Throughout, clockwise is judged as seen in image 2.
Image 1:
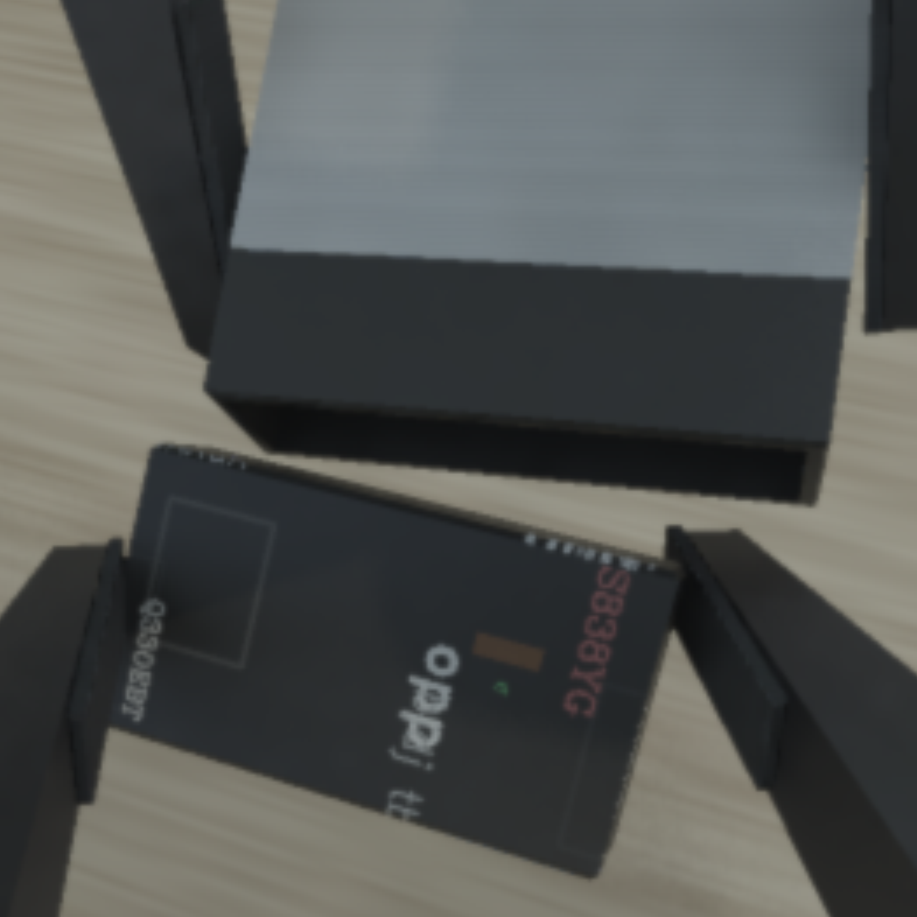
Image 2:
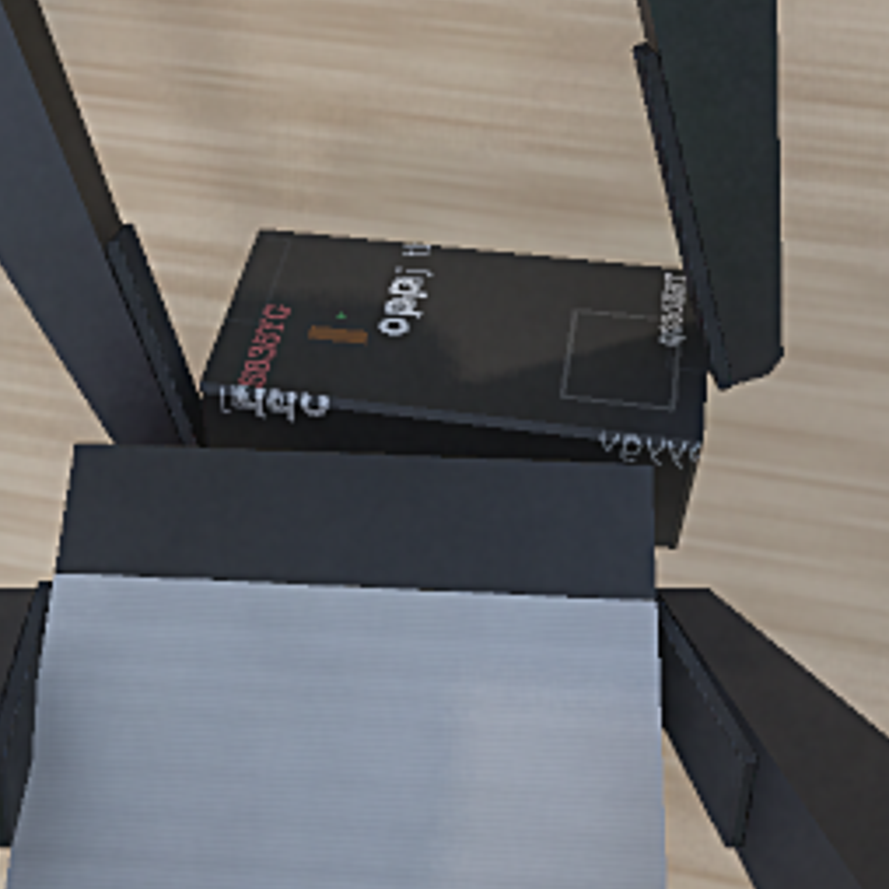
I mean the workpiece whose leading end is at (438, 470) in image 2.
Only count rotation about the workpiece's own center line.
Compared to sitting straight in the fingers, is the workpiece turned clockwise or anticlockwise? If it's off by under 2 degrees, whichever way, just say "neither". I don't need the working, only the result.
Clockwise
